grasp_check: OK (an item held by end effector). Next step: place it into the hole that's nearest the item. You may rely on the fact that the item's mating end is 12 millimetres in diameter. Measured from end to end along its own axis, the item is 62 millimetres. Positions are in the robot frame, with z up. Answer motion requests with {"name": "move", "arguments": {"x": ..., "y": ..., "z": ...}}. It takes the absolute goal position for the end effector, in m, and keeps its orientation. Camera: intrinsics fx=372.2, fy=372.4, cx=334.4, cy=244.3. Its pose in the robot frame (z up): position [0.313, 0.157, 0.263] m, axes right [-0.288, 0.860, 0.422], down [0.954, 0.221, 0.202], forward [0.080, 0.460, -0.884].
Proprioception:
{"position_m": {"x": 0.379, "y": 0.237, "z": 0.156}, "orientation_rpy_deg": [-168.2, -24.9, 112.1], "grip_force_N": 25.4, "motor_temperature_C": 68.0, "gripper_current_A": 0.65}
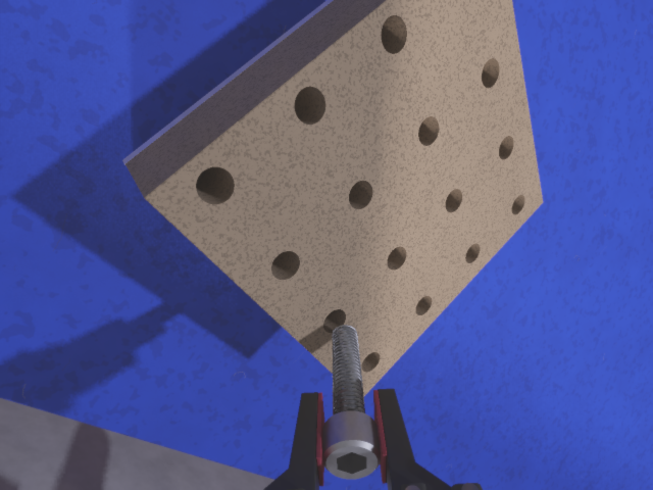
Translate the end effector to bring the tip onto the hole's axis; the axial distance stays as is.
{"name": "move", "arguments": {"x": 0.377, "y": 0.236, "z": 0.156}}
